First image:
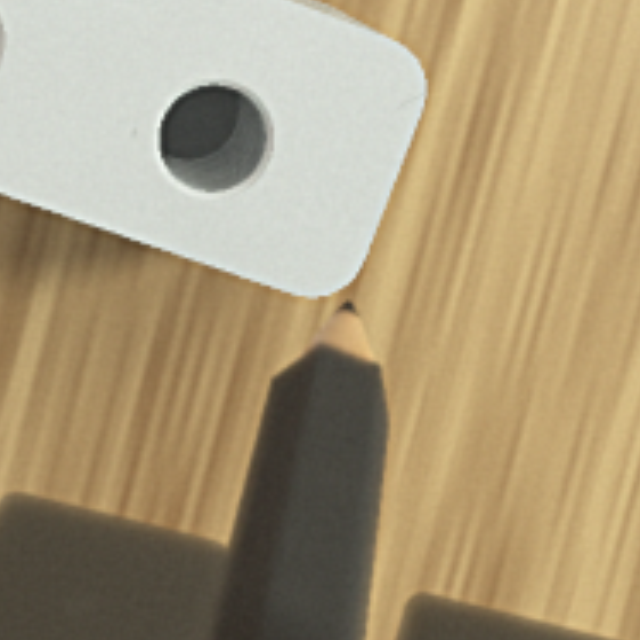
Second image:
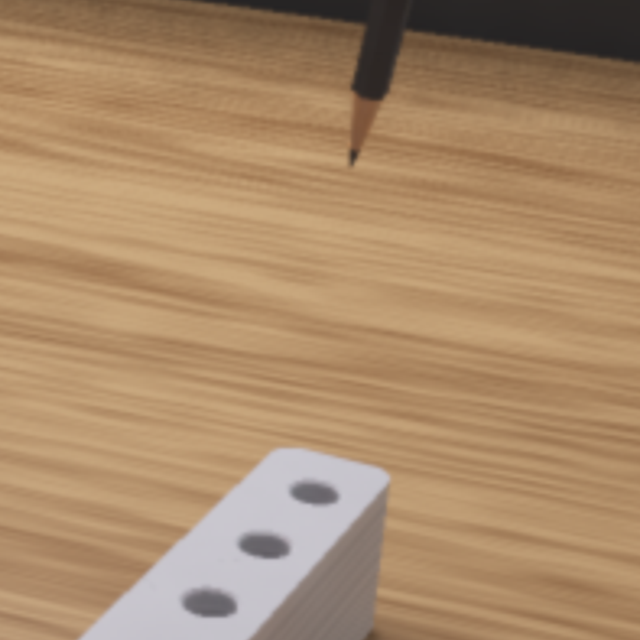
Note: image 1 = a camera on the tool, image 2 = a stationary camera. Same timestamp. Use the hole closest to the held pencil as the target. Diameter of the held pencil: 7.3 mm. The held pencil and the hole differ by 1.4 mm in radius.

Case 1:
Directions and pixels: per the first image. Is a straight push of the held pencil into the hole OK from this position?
Not yet. Swing the held pencil's tail end 14° to the right and 6° toward the top of the picture, pivoting on its leading end. Then slide it straight in.
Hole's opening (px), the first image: (213, 139)
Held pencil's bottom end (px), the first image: (348, 306)
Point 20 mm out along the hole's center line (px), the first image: (242, 174)
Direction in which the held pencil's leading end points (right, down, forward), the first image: [0.00, -0.21, 0.98]
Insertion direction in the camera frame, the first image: [-0.24, -0.10, 0.96]
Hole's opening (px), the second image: (315, 492)
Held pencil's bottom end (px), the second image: (351, 165)
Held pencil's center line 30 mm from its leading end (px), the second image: (385, 27)
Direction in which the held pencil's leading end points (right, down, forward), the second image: [-0.14, 0.78, 0.61]
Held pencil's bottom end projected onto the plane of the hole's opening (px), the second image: (317, 491)
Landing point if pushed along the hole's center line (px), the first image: (215, 144)
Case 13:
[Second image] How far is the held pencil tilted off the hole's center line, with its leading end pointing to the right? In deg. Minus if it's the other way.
-7
